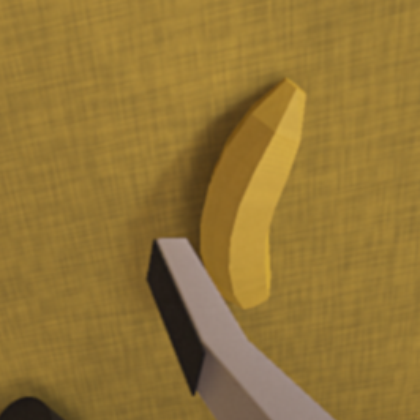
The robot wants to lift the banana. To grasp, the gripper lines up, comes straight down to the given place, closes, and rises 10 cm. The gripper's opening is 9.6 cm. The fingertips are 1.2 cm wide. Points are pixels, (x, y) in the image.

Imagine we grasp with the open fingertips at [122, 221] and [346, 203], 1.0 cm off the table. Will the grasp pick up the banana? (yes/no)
yes
